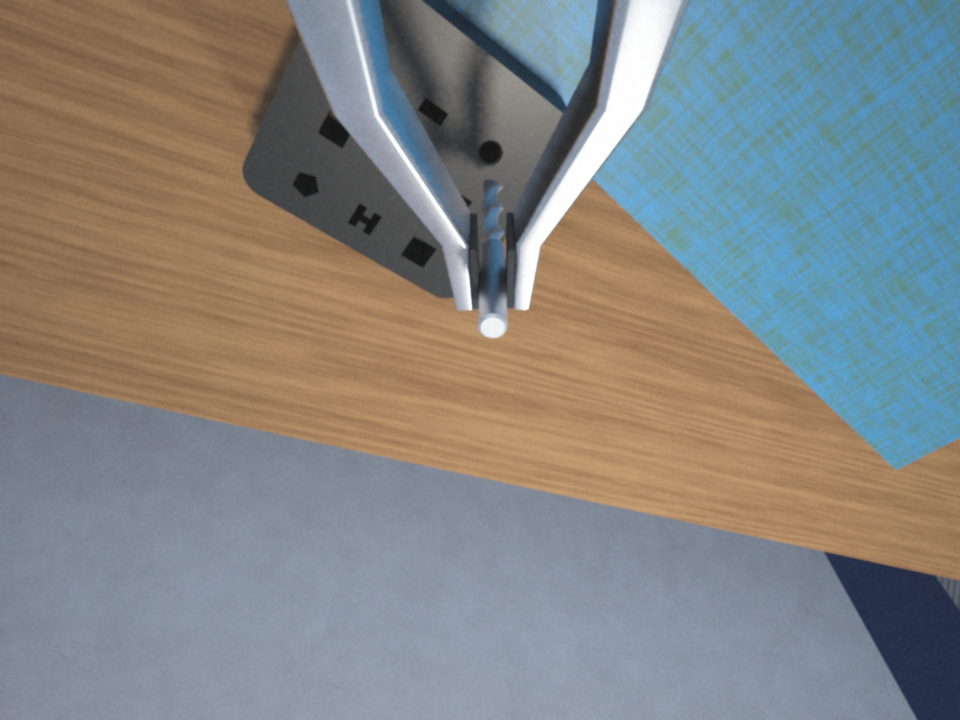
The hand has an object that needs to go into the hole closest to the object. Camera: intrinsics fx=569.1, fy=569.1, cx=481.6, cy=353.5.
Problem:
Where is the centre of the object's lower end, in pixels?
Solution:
(492, 184)
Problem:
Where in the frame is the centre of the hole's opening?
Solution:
(490, 152)
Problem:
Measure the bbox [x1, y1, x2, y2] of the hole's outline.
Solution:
[479, 142, 500, 163]
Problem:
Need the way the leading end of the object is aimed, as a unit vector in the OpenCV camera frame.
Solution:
[0.02, -0.62, 0.78]
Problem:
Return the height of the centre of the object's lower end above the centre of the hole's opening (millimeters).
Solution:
19.2 mm
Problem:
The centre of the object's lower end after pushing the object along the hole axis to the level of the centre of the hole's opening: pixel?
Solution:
(490, 166)
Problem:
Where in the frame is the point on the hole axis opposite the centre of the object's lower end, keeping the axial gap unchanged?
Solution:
(492, 170)
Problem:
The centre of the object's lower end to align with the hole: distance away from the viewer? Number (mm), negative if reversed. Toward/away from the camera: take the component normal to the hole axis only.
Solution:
-5.3
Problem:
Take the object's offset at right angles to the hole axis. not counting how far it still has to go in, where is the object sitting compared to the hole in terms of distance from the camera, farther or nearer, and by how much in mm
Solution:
farther, 5.3 mm
